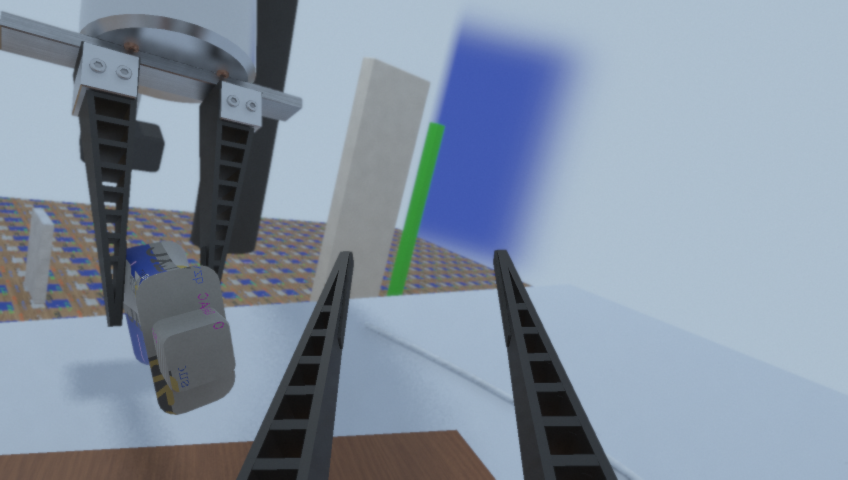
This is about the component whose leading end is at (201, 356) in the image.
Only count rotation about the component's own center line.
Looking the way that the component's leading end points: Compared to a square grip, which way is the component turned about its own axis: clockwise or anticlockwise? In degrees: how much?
16° clockwise
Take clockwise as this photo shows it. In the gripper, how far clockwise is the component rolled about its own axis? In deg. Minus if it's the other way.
-16
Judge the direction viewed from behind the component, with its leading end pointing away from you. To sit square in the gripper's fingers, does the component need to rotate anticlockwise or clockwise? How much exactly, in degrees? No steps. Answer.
16° anticlockwise
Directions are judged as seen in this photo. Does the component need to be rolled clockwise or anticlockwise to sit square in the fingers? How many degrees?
16° clockwise
